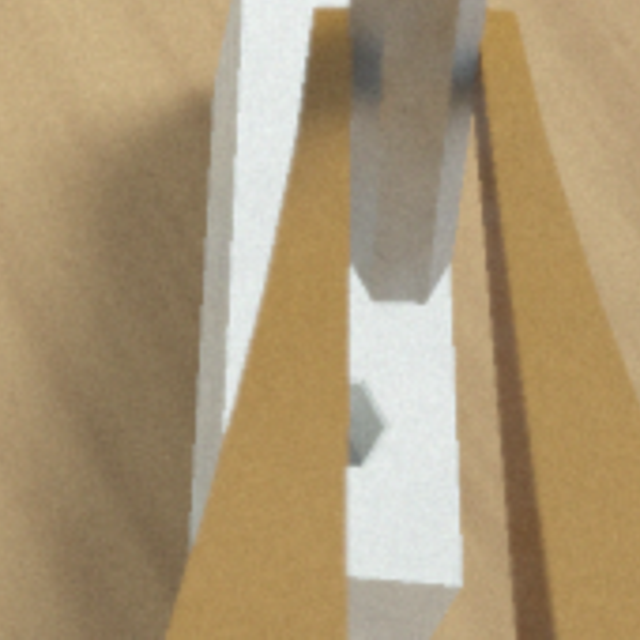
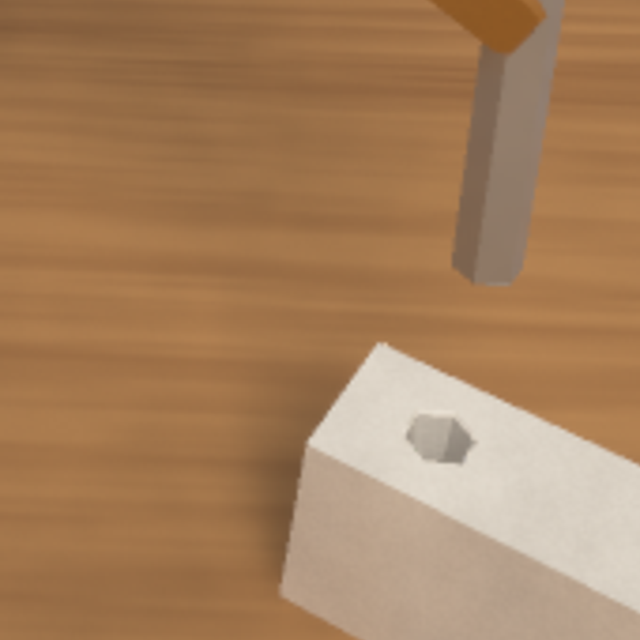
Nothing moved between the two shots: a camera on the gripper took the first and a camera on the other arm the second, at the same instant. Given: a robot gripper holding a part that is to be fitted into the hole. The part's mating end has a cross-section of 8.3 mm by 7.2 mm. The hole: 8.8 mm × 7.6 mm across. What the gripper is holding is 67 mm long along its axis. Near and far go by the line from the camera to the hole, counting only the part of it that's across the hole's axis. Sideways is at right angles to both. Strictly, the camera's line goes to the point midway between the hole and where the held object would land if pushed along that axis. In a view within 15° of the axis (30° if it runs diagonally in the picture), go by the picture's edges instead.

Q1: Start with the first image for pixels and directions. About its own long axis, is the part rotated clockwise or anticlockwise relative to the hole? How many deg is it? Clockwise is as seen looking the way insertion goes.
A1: 0 degrees
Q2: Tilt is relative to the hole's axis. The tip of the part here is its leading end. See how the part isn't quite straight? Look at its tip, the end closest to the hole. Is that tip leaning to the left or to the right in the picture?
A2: Right
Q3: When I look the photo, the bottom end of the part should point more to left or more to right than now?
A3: left
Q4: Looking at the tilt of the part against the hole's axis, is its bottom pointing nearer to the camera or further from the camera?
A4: Further
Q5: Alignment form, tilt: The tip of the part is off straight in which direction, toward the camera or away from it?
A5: The tip is off straight by 10° away from the camera.
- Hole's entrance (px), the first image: (337, 421)
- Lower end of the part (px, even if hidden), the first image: (398, 260)
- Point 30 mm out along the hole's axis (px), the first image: (398, 266)
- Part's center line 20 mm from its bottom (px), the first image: (406, 156)
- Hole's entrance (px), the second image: (439, 436)
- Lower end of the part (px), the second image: (486, 270)
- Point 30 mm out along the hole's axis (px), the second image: (481, 264)
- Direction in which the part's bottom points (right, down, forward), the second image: [-0.03, 0.91, 0.42]
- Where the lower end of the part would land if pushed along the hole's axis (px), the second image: (444, 439)
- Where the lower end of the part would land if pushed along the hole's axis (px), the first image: (338, 413)
